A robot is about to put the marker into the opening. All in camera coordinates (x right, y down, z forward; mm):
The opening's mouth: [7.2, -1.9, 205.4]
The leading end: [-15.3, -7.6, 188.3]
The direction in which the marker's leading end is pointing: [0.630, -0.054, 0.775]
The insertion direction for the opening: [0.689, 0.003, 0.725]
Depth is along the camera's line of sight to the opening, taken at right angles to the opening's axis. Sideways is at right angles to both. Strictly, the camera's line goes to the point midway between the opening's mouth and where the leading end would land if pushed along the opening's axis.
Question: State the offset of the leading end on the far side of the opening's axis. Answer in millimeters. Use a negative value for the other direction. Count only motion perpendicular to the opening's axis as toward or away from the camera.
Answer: 4.8
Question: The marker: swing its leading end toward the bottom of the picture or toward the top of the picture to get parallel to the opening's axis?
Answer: Down
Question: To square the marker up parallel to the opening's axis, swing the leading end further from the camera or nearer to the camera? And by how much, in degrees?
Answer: Nearer, 5°
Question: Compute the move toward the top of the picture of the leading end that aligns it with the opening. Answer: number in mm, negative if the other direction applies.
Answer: -5.5
